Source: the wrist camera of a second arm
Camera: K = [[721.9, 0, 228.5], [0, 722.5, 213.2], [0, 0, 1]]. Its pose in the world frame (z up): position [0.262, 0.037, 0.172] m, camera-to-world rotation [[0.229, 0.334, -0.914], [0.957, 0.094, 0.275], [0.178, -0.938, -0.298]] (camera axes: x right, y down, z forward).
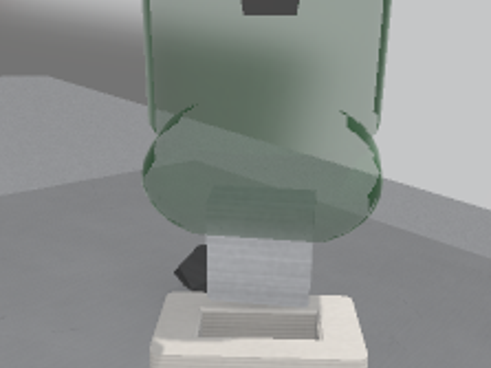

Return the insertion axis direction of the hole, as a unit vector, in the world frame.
[0.05, 0.17, -0.98]
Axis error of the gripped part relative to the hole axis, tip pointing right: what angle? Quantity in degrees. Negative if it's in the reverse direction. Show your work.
Tip at (260, 292)
30 mm back along its center line: (265, 49)
If it were straight, that would be at (264, 42)
The difference has a component of 0.1 px right
At about 9.24 px/mm, that's 0.1 / 9.24 = 0.0 mm
Its tail end leans asin(0.0 / 30) = 0° that way
Answer: 0
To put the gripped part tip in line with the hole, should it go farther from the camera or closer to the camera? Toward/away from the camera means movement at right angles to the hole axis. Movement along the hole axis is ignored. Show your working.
Tip at (260, 292), hole at (258, 322)
Gap along the axis ≈ 2.1 mm
Pushed straight in, it lands at (259, 307)
Its miss has a component of 14.9 px farther from the camera
Scale that way ≈ 3.5 px/mm
Offset = 14.9 / 3.5 = 4.3 mm
Answer: closer
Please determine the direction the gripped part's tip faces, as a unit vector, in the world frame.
[-0.10, 0.21, -0.97]
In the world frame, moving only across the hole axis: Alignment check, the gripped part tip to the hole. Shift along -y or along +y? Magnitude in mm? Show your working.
Move right ≈ -0.1 mm, along [0.28, 0.95, 0.17]
Move farther from the camera ≈ -4.3 mm, along [-0.96, 0.28, 0.00]
y: -0.1 × 0.95 + -4.3 × 0.28 = -1.3 mm
Answer: -y, 1.3 mm
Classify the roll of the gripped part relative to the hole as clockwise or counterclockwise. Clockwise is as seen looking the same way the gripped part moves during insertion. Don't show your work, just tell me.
clockwise
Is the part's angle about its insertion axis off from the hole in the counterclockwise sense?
No.
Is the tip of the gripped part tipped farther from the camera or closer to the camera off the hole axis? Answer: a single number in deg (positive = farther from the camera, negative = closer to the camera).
9
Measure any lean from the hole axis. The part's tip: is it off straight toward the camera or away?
Away, by 9°.
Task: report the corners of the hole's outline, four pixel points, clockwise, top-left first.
(202, 308), (315, 311), (319, 338), (197, 334)
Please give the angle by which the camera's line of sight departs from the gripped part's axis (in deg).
58°
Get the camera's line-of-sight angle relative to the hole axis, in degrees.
65°
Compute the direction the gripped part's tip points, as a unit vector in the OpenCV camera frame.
[0.00, 0.90, 0.44]
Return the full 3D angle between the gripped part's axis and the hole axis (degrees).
9°
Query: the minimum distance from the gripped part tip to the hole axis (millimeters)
4.3 mm
